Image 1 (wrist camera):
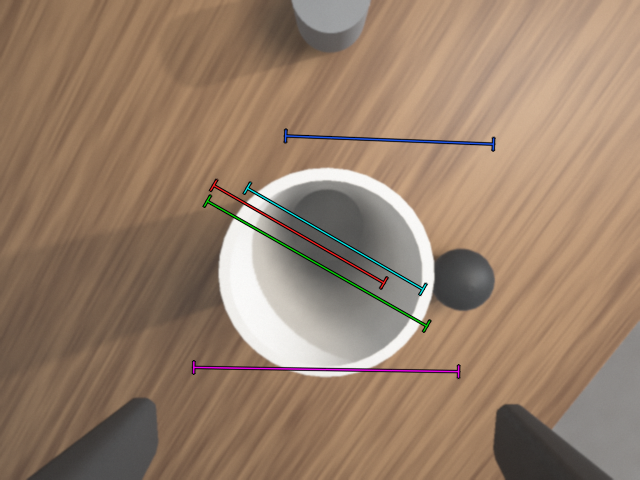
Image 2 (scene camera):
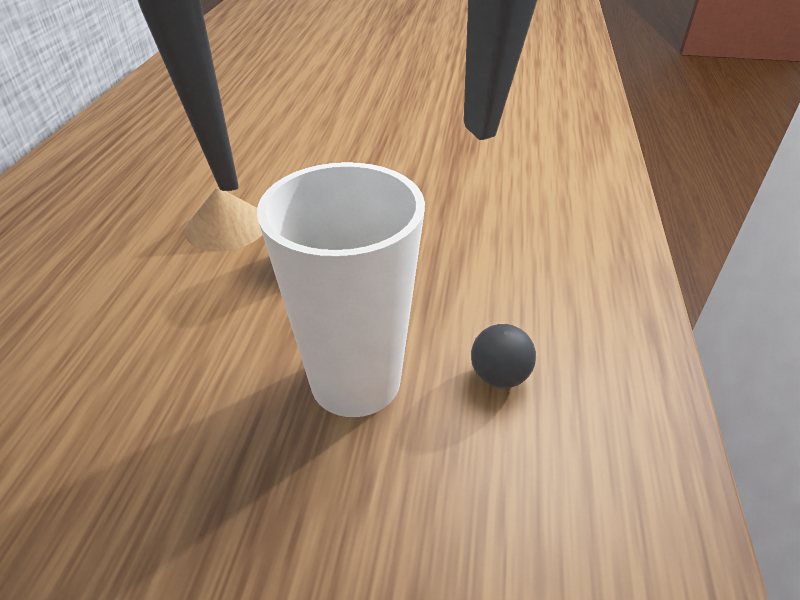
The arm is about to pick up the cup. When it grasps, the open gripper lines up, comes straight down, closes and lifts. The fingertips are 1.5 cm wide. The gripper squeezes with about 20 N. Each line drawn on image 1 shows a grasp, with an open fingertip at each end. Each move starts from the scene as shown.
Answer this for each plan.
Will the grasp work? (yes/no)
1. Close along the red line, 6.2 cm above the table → no
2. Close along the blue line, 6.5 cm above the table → no
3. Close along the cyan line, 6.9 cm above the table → yes
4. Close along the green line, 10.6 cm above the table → yes
